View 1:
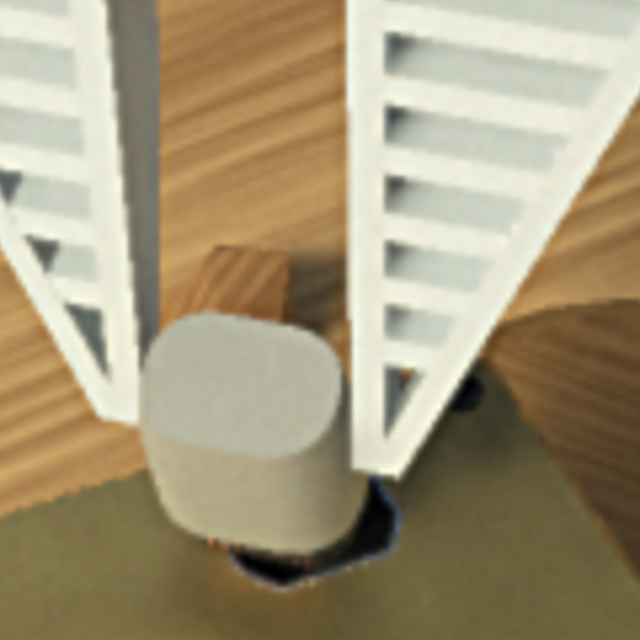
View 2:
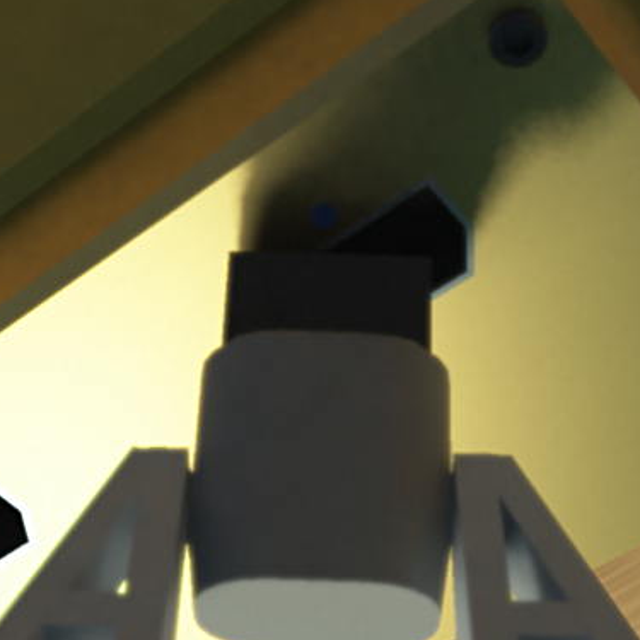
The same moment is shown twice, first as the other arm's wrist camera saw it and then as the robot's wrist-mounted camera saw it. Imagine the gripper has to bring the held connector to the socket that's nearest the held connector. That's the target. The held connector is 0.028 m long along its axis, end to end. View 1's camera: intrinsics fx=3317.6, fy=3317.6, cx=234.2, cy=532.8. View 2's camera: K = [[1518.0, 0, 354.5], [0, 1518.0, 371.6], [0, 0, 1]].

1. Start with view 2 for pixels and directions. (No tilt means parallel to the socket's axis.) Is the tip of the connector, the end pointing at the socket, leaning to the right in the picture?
Yes
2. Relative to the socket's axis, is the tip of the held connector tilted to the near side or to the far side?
Near side
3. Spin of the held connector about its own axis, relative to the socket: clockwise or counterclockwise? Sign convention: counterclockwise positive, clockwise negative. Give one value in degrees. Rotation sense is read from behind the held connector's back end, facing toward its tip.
-40.0
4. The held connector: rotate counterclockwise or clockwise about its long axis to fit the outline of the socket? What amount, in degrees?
40.0° counterclockwise
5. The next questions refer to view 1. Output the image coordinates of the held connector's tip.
(273, 518)
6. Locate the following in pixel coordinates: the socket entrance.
(315, 536)
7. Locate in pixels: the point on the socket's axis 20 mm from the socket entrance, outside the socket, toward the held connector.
(317, 387)
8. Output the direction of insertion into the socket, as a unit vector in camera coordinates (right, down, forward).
[0.01, 0.66, 0.75]
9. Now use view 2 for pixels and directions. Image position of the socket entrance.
(380, 272)
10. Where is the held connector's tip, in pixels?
(329, 283)
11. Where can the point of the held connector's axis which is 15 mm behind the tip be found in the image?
(322, 448)
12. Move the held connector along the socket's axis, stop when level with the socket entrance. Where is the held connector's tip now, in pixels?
(329, 272)
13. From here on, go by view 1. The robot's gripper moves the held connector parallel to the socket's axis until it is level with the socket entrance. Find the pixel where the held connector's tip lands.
(273, 529)
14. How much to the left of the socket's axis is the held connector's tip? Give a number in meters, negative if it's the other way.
0.004
